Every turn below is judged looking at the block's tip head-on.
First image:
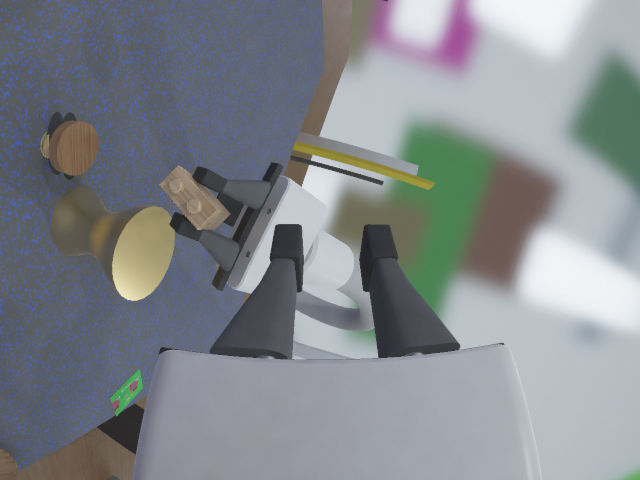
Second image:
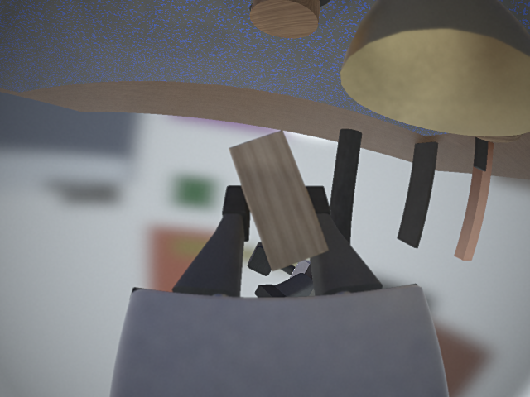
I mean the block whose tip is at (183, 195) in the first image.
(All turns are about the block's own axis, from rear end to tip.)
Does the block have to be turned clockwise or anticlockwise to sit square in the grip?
anticlockwise
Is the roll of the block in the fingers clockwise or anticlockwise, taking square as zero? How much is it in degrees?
clockwise, 20 deg
